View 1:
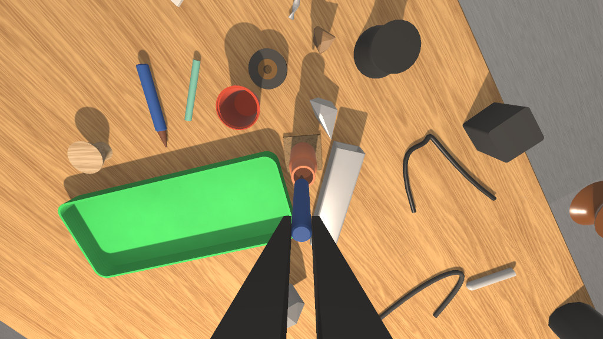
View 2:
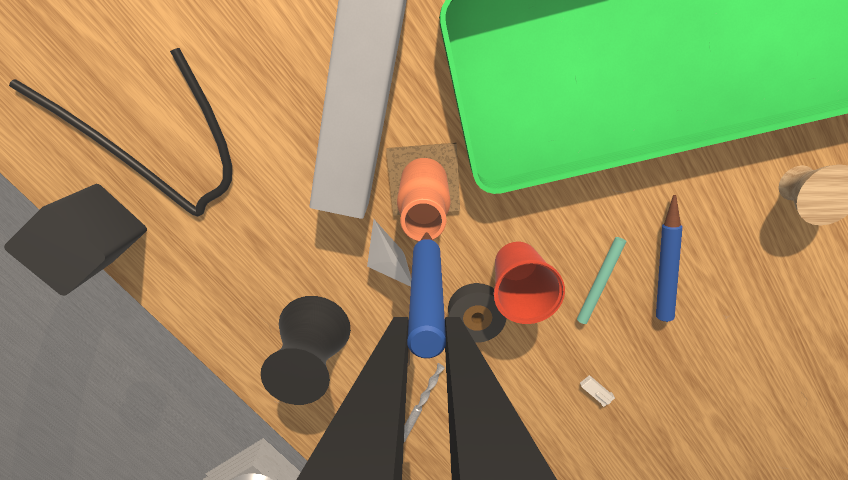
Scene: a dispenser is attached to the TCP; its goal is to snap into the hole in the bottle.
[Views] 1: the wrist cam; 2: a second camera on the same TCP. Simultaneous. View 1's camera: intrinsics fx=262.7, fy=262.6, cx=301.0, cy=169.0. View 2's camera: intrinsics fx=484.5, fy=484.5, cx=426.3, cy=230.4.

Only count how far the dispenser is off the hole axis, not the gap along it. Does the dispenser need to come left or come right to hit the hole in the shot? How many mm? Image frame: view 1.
Right, 1.5 mm
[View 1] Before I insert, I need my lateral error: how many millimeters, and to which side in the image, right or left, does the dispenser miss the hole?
1.5 mm, left
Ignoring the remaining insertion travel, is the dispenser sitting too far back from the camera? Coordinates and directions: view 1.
No.
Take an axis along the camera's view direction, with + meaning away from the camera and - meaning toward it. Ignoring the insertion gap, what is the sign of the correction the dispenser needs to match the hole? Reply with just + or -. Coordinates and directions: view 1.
+
